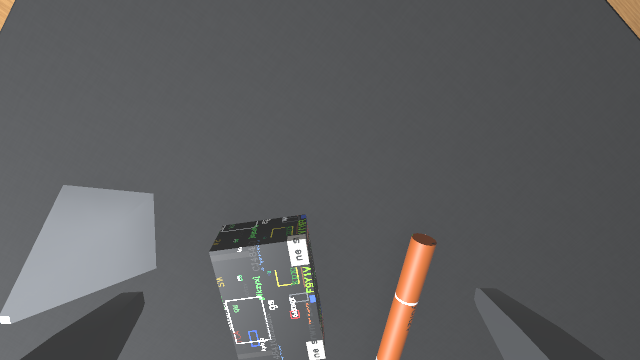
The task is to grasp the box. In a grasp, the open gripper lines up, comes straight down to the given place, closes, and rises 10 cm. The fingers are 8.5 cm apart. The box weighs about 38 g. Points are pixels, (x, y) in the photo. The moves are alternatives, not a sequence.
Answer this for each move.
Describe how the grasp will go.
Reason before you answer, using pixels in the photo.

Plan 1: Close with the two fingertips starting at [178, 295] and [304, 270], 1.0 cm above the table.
Way in: a finger hits the box at [307, 288].
Answer: A finger hits the box on the way in.

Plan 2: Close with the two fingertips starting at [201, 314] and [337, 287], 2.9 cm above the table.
Way in: clear.
The fingers overlap it by 0.4 cm from their tips.
Width at the pads: 5.4 cm
Once gripped, the pads press on it about 5° from head-on.
Weight: about 38 g
Center of mass: [273, 291], 0.2 cm horizontally from the middle of where it's gripped
The pads can hold that.
Answer: It's held firmly, and lifts cleanly.

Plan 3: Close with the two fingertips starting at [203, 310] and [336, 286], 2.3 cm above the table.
Way in: clear.
The fingers overlap it by 1.0 cm from their tips.
Width at the pads: 5.4 cm
Once gripped, the pads press on it head-on.
Weight: about 38 g
Center of mass: [273, 291], 0.1 cm horizontally from the middle of where it's gripped
The pads can hold that.
Answer: It's held firmly, and lifts cleanly.

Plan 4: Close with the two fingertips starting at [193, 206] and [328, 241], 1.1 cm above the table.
Way in: clear.
The fingers overlap it by 2.1 cm from their tips.
They meet a corner or a slope.
That's too steep for friction to hold.
Answer: It slips out as the fingers close.

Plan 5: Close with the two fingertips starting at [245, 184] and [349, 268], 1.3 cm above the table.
Way in: clear.
The fingers overlap it by 2.0 cm from their tips.
They meet a corner or a slope.
That's too steep for friction to hold.
Answer: It slips out as the fingers close.

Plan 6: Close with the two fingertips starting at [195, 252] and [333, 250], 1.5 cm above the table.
Way in: clear.
The fingers overlap it by 1.7 cm from their tips.
Width at the pads: 5.5 cm
Once gripped, the pads press on it about 10° from head-on.
Weight: about 38 g
Center of mass: [273, 291], 2.9 cm horizontally from the middle of where it's gripped
The pads can hold that.
Answer: It's held firmly, and lifts cleanly.

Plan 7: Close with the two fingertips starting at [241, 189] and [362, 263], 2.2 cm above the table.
Way in: clear.
The fingers overlap it by 1.1 cm from their tips.
They meet a corner or a slope.
That's too steep for friction to hold.
Answer: It slips out as the fingers close.

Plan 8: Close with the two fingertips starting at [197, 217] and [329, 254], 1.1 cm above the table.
Way in: clear.
The fingers overlap it by 2.2 cm from their tips.
They meet a corner or a slope.
That's too steep for friction to hold.
Answer: It slips out as the fingers close.
